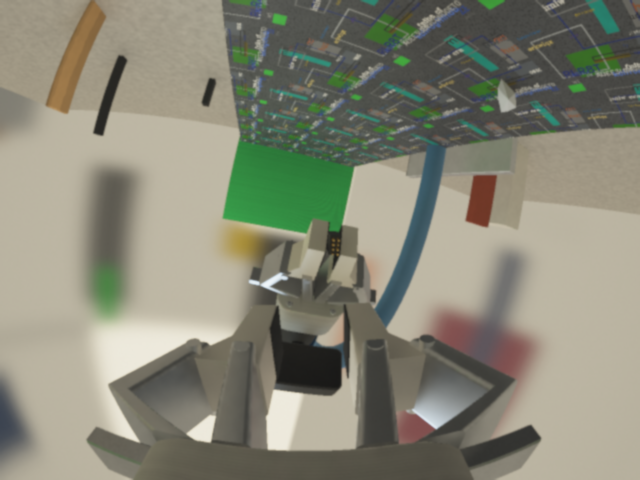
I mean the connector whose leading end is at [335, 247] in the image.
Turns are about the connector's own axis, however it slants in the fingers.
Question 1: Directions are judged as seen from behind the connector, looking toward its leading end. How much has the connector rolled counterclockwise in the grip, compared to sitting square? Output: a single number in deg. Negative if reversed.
-9
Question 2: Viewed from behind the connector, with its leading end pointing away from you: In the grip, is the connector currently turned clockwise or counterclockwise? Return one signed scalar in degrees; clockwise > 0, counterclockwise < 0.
+9
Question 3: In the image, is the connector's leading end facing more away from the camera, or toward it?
Toward
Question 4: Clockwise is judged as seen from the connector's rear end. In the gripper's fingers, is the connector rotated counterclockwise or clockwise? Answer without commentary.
Clockwise
